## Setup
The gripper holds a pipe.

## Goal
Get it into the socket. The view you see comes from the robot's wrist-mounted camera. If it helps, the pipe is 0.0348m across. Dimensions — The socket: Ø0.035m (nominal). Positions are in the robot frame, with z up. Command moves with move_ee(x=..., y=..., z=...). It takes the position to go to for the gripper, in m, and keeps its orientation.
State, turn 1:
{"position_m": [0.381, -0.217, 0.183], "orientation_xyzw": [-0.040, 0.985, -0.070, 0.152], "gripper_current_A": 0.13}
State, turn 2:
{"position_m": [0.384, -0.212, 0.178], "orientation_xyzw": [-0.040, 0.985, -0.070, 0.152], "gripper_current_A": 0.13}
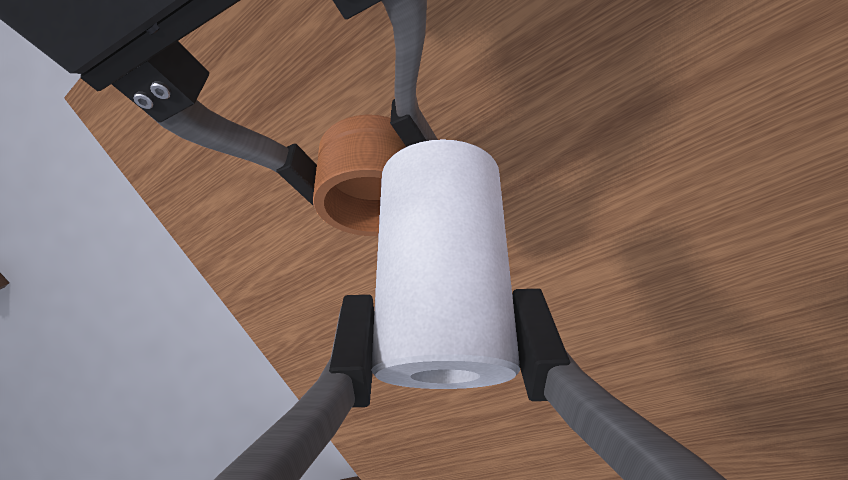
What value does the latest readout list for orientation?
[-0.040, 0.985, -0.070, 0.152]
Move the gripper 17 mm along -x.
move_ee(x=0.367, y=-0.212, z=0.178)
